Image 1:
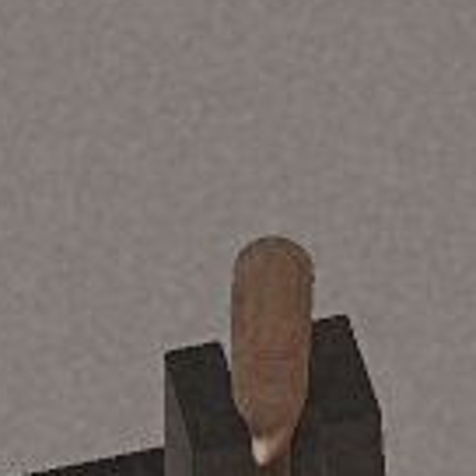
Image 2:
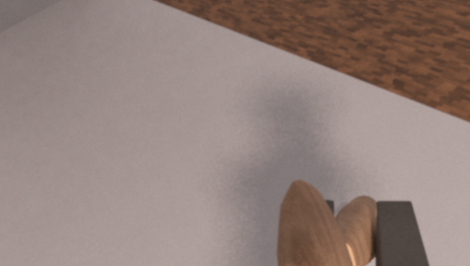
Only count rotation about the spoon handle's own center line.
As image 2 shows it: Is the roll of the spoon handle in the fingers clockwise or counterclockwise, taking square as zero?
counterclockwise

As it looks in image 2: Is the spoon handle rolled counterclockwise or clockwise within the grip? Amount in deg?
counterclockwise, 18°
